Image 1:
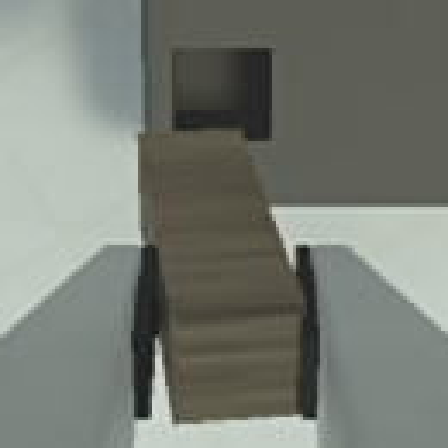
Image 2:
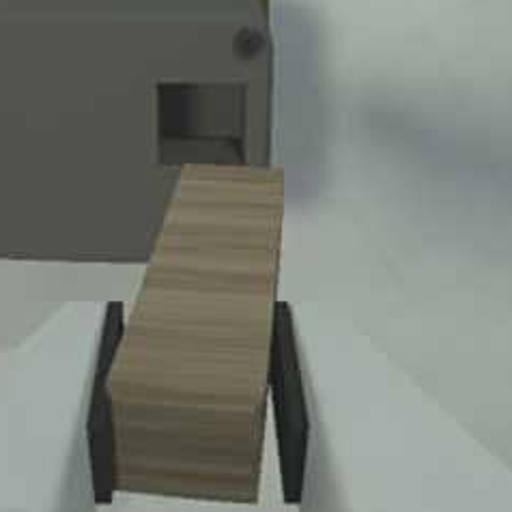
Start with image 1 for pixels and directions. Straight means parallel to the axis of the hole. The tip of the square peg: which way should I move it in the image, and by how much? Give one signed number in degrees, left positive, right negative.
-7°
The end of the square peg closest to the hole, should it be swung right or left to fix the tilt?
It should be swung right.
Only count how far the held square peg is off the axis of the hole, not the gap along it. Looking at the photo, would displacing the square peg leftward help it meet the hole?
No
